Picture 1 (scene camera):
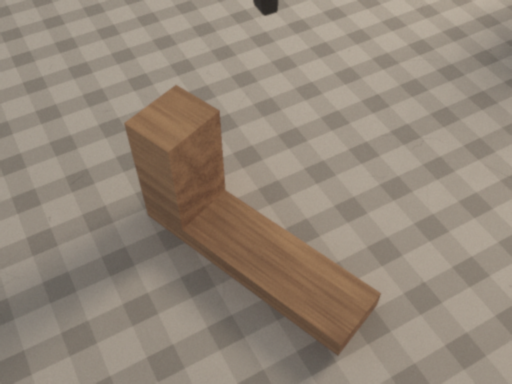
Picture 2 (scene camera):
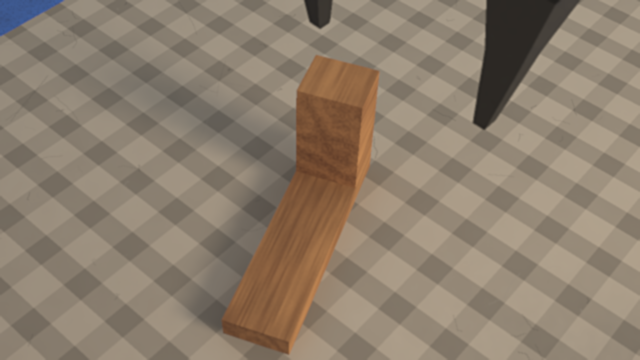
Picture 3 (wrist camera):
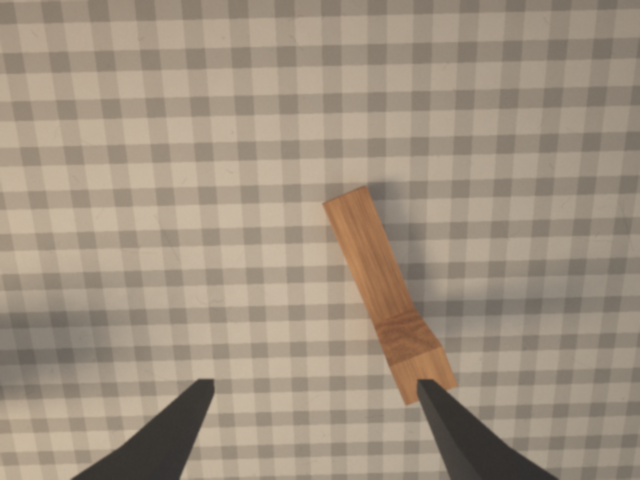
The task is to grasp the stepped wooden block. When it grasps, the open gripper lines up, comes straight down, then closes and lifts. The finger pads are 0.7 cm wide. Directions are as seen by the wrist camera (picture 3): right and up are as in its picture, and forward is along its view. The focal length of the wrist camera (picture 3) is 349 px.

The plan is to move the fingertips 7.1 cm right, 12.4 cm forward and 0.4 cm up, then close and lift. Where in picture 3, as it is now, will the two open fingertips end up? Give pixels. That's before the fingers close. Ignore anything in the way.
(364, 307) and (466, 307)

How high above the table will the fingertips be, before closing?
2.6 cm

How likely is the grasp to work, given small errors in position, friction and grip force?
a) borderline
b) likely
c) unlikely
c
